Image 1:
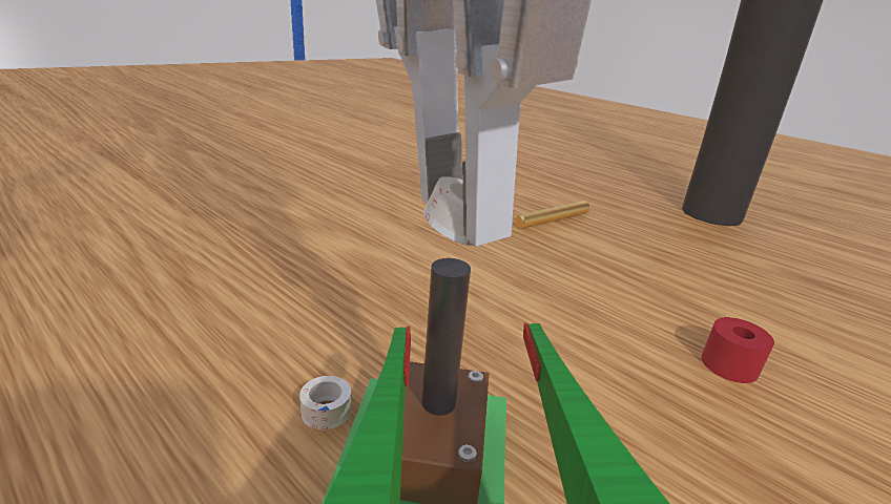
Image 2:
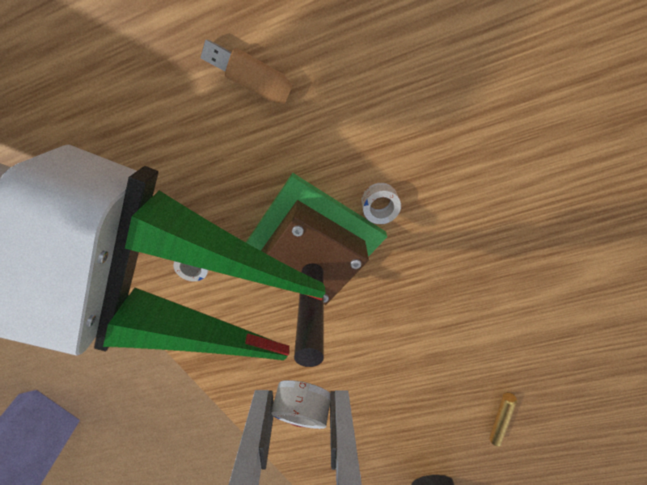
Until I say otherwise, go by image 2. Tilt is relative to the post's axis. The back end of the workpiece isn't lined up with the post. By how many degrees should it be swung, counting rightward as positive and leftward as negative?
+10°
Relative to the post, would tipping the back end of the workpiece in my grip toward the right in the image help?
Yes
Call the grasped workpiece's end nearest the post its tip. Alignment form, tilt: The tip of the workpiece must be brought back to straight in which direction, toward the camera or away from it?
The tip must be brought back 18° away from the camera.
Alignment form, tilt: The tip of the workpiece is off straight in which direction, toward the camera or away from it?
The tip is off straight by 18° toward the camera.
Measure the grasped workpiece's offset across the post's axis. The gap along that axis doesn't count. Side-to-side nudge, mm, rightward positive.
1.0 mm
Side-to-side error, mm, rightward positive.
-1.0 mm
